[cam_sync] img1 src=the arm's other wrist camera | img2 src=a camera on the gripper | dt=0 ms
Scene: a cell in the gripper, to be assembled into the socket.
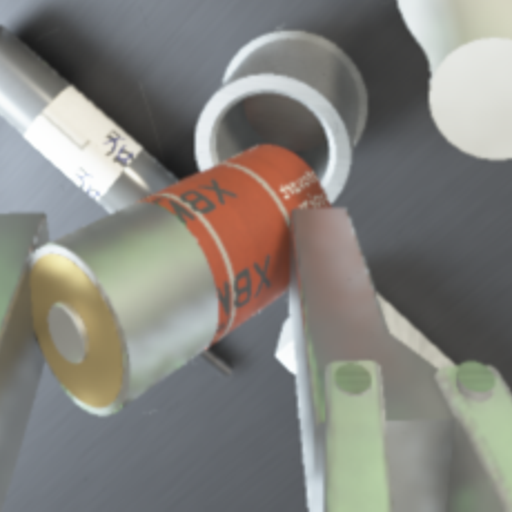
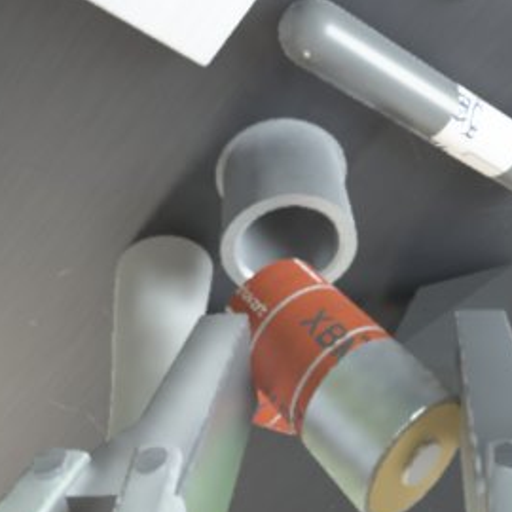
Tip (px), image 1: [281, 208]
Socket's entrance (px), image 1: [271, 150]
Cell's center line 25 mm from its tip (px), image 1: [191, 261]
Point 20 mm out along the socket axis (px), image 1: [254, 188]
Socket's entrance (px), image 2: [290, 248]
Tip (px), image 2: [270, 308]
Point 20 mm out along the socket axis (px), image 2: [296, 305]
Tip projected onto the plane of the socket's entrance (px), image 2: [266, 244]
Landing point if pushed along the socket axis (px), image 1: [297, 163]

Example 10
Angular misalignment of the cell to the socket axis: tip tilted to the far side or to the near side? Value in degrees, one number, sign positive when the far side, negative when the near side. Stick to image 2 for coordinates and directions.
+2.8

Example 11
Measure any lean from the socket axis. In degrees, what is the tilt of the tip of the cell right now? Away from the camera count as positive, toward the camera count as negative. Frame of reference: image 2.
+2.8°

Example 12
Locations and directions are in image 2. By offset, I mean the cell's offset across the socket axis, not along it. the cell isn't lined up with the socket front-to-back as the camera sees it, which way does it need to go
back, away from the camera

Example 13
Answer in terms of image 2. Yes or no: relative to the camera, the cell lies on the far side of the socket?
No

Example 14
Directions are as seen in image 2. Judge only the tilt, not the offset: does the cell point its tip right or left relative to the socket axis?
Left

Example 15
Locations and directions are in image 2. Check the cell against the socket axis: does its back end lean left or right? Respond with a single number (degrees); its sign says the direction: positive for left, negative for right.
-29.6

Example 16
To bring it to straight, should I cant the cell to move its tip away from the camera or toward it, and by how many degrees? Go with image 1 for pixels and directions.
Tip away from the camera, 12.4°

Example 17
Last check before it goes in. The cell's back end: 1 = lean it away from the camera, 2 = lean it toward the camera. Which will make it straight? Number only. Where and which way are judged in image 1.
2
